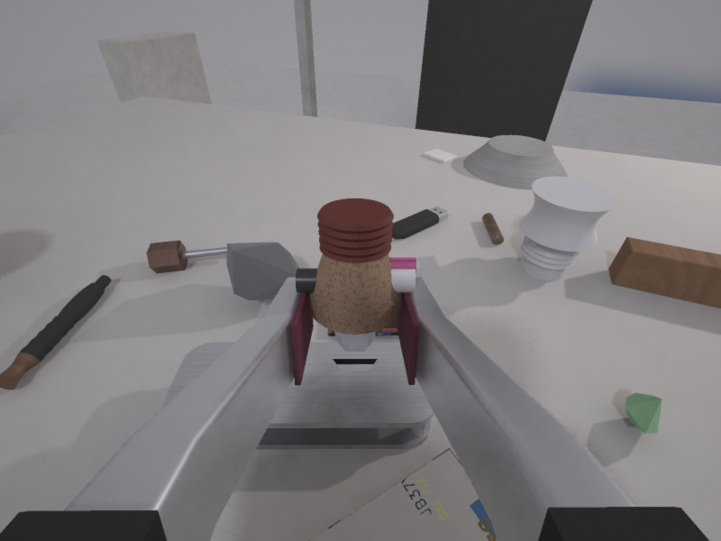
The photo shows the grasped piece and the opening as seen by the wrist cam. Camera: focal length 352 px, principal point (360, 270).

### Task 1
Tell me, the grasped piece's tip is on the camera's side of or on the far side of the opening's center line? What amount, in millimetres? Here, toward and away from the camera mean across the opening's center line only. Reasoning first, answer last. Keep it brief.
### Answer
Leading end at (355, 348), opening at (355, 364)
Gap along the axis ≈ 10.1 mm
Pushed straight in, it lands at (355, 364)
Its miss has a component of 0.0 px towards the camera
Scale that way ≈ 2.09 px/mm
Offset = 0.0 / 2.09 = 0.0 mm
Final answer: 0.0 mm
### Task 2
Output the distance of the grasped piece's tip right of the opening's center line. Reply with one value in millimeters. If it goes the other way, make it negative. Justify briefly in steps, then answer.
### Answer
Leading end at (355, 348), opening at (355, 364)
Gap along the axis ≈ 10.1 mm
Pushed straight in, it lands at (355, 364)
Its miss has a component of 0.0 px left
Scale that way ≈ 2.5 px/mm
Offset = 0.0 / 2.5 = 0.0 mm
Final answer: 0.0
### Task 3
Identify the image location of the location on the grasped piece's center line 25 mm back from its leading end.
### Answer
(355, 300)
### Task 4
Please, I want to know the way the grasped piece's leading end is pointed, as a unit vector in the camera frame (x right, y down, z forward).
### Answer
[-0.01, 0.78, 0.63]
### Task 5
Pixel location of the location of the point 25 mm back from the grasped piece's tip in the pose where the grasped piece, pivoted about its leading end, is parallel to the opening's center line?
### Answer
(355, 300)
